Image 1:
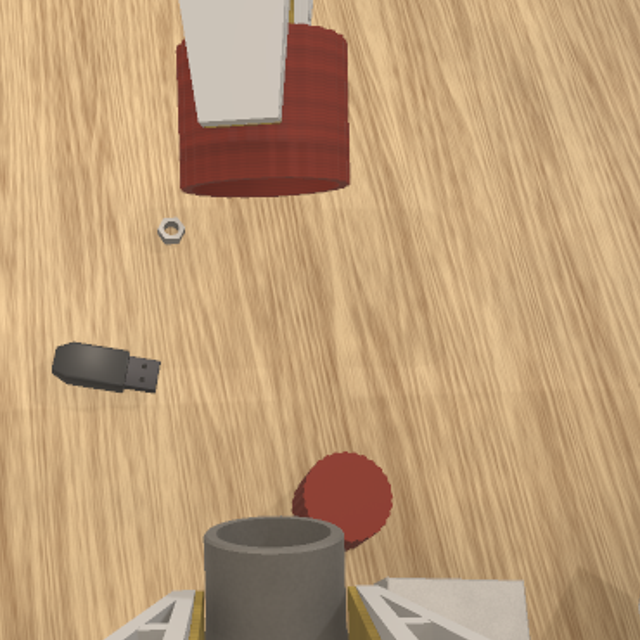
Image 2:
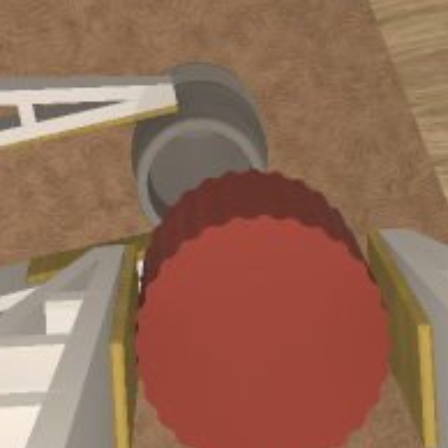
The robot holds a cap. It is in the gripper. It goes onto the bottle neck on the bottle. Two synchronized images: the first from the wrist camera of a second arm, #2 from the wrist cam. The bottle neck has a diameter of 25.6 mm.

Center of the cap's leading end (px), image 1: (265, 188)
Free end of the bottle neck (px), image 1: (273, 531)
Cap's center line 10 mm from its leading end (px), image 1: (263, 133)
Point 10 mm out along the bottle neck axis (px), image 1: (272, 477)
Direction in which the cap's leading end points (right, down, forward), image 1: [0.03, 1.00, 0.06]
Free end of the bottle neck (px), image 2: (201, 183)
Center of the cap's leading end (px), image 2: (252, 278)
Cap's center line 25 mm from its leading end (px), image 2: (262, 342)
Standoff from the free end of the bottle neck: 63 mm
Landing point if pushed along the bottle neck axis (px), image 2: (234, 178)
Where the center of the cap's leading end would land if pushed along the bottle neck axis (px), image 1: (274, 523)
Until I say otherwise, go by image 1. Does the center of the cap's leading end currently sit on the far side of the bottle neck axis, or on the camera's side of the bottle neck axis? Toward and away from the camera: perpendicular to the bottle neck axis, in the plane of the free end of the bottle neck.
Far side
